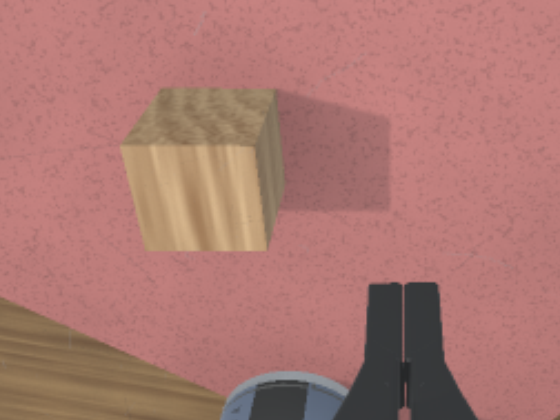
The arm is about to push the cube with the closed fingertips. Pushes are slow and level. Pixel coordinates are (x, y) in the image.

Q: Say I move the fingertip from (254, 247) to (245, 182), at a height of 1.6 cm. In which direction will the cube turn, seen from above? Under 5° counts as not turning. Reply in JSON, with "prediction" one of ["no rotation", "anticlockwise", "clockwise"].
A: {"prediction": "anticlockwise"}
